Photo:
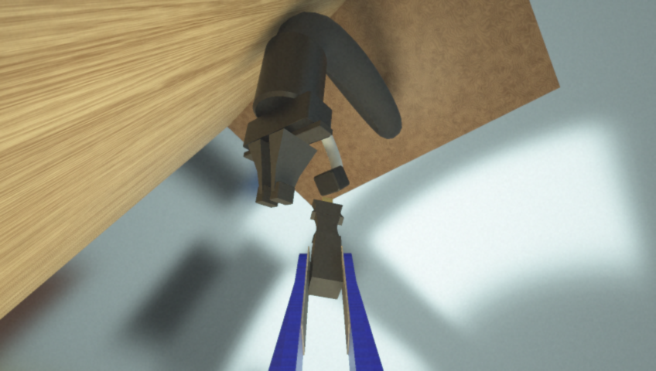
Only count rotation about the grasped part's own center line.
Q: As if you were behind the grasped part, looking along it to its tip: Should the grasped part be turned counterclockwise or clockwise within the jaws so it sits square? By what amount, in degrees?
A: 13° counterclockwise
